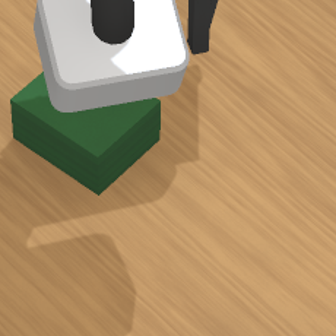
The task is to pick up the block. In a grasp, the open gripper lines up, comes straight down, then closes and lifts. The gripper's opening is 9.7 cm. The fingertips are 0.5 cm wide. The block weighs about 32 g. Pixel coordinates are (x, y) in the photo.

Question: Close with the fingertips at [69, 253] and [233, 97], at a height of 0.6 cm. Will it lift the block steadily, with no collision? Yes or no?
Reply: No
